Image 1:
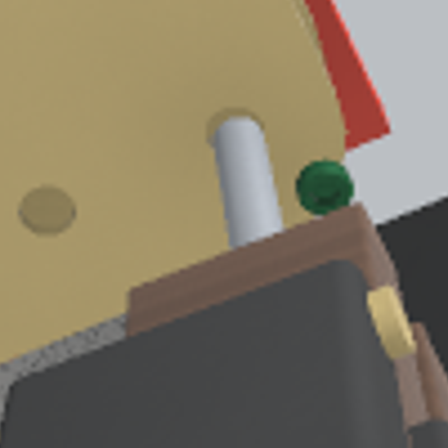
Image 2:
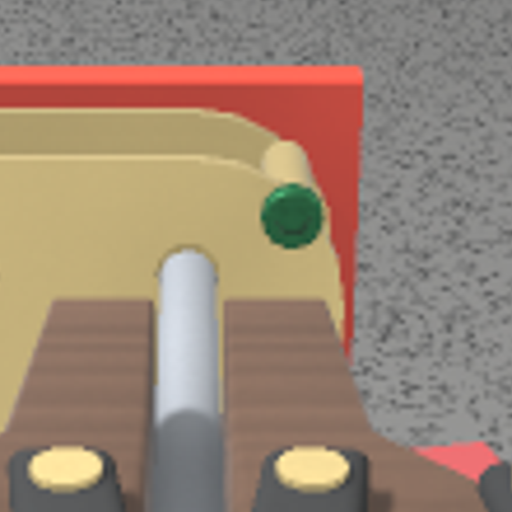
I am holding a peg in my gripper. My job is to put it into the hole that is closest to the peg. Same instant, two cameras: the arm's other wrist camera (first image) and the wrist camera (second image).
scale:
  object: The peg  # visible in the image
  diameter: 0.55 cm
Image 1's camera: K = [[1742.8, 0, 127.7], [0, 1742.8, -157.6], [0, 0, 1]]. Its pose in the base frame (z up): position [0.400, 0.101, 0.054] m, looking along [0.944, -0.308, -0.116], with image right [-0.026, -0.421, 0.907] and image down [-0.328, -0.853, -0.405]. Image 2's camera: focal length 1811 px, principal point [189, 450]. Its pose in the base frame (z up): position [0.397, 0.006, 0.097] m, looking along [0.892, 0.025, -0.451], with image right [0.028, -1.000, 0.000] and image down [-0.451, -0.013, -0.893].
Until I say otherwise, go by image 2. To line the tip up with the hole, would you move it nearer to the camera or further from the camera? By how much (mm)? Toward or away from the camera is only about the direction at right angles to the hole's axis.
further, 0.3 mm
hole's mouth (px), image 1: [234, 132]
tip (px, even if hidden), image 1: [237, 138]
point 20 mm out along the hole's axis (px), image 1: [253, 236]
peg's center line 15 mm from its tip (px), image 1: [252, 215]
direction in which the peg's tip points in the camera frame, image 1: [-0.04, -0.35, 0.93]
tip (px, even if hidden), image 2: [188, 276]
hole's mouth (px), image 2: [188, 273]
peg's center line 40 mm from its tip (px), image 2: [188, 459]
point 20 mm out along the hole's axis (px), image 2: [188, 354]
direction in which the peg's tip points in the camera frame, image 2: [0.00, -0.45, 0.89]
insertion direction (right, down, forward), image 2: [0.00, -0.45, 0.89]
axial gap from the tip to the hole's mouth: 1.5 mm
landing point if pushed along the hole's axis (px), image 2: [188, 270]
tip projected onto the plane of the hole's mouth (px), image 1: [236, 131]
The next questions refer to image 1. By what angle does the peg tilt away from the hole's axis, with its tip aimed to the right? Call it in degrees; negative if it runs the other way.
0
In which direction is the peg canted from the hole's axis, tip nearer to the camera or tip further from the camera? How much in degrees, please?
0°
